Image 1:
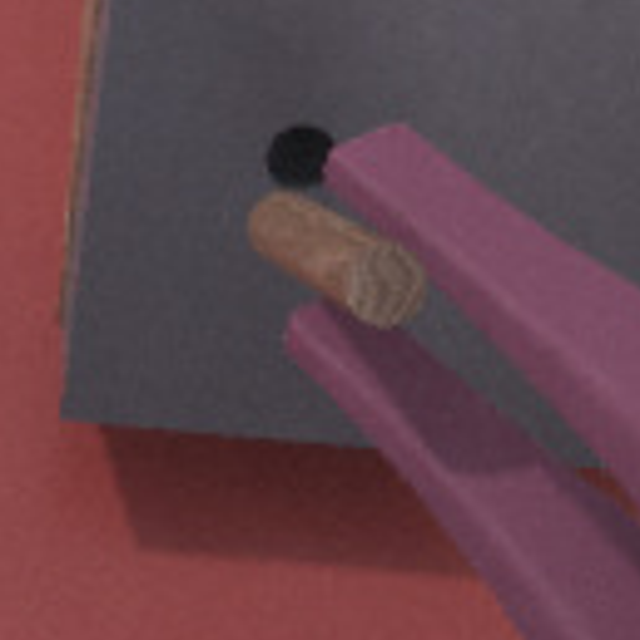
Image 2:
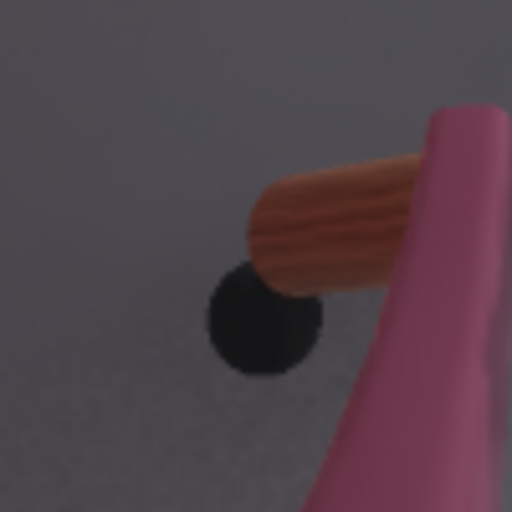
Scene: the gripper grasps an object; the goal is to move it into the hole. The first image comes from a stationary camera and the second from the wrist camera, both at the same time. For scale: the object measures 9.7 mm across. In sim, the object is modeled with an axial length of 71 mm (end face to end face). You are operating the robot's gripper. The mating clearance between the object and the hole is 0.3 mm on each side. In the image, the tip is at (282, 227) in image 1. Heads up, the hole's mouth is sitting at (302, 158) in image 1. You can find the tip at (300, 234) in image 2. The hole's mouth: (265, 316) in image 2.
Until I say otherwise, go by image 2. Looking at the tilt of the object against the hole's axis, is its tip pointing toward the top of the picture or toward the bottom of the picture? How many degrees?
Up, 2°

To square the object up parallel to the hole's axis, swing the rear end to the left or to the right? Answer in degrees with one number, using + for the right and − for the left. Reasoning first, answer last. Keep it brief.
Tip at (300, 234)
10 mm back along its center line: (359, 226)
If it were straight, that would be at (317, 218)
The difference has a component of 43.7 px to the right
At about 12.62 px/mm, that's 43.7 / 12.62 = 3.5 mm
Its rear end leans asin(3.5 / 10) = 20° that way, so its tip points to the left
Final answer: -20

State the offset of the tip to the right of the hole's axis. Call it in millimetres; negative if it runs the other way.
-0.4

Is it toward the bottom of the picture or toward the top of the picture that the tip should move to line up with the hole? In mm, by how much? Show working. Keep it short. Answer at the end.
Tip at (300, 234), hole at (265, 316)
Gap along the axis ≈ 24.2 mm
Pushed straight in, it lands at (263, 269)
Its miss has a component of 47.1 px toward the top of the picture
Scale that way ≈ 11.47 px/mm
Offset = 47.1 / 11.47 = 4.1 mm
Final answer: Down, 4.1 mm

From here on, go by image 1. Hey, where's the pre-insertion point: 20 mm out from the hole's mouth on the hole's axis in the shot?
(310, 216)

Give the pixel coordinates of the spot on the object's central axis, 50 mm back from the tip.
(350, 265)

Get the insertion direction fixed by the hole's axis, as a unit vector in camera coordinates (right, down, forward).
[-0.05, -0.30, 0.95]

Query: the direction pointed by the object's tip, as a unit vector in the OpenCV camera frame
[-0.16, 0.03, 0.99]

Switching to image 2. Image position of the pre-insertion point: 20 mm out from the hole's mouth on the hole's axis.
(295, 292)

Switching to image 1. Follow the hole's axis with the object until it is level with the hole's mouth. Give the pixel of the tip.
(273, 156)

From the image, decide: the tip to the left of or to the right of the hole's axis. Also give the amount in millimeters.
Left, 4.0 mm
